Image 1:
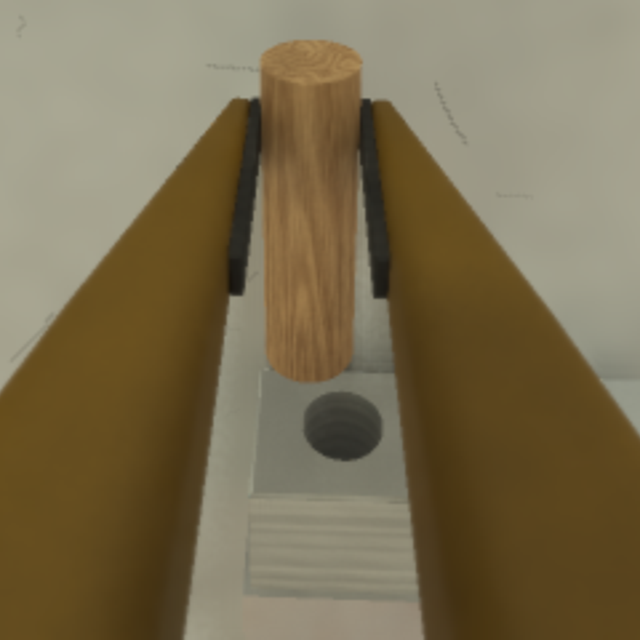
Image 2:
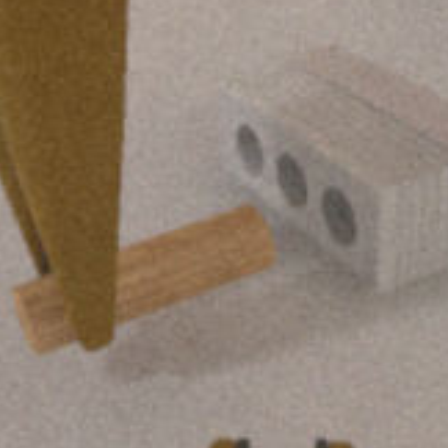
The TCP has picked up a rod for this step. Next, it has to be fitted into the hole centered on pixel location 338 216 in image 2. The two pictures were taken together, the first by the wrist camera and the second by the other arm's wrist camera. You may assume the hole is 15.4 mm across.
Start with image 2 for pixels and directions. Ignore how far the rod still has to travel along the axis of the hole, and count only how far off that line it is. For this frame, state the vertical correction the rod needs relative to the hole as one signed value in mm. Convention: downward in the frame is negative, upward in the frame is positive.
-2 mm
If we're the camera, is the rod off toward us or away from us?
toward us
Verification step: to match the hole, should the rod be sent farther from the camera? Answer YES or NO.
YES
